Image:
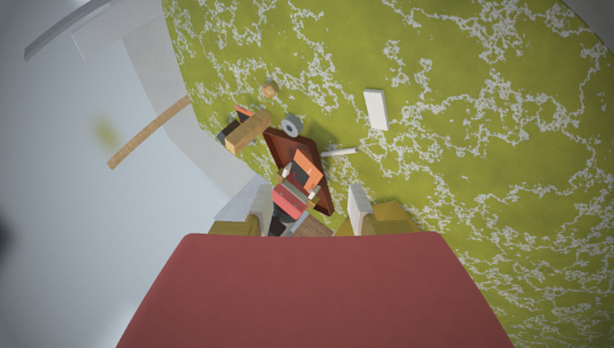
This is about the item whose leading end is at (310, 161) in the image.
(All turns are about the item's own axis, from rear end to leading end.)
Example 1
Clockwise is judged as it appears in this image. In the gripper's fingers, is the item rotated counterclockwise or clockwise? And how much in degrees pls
Clockwise, 7 degrees

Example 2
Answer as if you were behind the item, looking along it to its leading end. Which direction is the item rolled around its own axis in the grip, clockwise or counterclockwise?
Counterclockwise

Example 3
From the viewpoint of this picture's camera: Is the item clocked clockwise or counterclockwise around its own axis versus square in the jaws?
Clockwise
